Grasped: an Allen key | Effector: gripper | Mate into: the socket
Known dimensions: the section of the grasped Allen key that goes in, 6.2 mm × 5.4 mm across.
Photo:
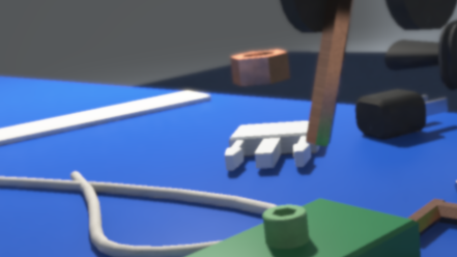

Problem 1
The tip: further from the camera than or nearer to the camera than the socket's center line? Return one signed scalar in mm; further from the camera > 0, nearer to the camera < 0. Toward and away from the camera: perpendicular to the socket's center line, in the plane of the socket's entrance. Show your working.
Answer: Tip at x=317, y=143, socket at x=284, y=212
Gap along the axis ≈ 18.5 mm
Pushed straight in, it lands at x=324, y=218
Its miss has a component of 9.4 px nearer to the camera
Scale that way ≈ 1.45 px/mm
Offset = 9.4 / 1.45 = 6.5 mm
Final answer: -6.5
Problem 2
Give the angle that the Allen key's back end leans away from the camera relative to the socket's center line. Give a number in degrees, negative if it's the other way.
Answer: 1
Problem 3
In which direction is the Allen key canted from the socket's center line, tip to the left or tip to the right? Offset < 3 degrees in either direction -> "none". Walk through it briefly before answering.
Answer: Tip at x=317, y=143
30 mm back along its center line: x=338, y=13
If it were straight, that would be at x=305, y=13
The difference has a component of 33.0 px to the right
At about 4.55 px/mm, that's 33.0 / 4.55 = 7.3 mm
Its back end leans asin(7.3 / 30) = 14° that way, so its tip points to the left
Final answer: Left
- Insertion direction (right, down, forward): [0.12, 0.97, 0.22]
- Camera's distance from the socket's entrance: 16.5 cm
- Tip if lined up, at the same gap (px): x=276, y=140
